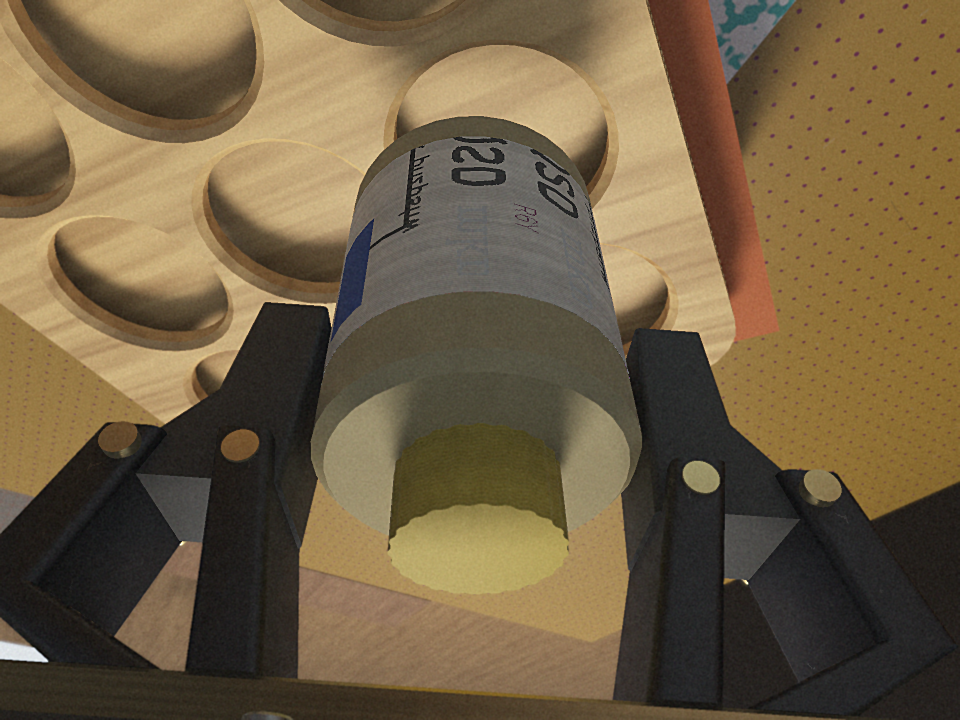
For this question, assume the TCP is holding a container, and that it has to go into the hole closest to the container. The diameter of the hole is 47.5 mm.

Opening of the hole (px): [500, 155]
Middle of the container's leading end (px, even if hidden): [473, 221]
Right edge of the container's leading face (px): [578, 225]
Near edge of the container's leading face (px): [479, 121]
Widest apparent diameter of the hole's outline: 217 px
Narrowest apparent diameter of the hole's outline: 188 px
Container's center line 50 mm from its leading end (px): [476, 415]
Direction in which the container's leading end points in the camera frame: [-0.02, -0.72, 0.69]
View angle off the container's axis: 34.8°
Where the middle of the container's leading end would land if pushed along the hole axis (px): [479, 153]
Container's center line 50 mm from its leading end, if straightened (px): [453, 429]
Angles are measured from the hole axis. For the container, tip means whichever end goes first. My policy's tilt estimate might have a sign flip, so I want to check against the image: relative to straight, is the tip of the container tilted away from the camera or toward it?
The tip is tilted away from the camera.
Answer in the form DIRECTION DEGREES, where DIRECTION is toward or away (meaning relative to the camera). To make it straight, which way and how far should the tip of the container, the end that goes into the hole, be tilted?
toward 4.3
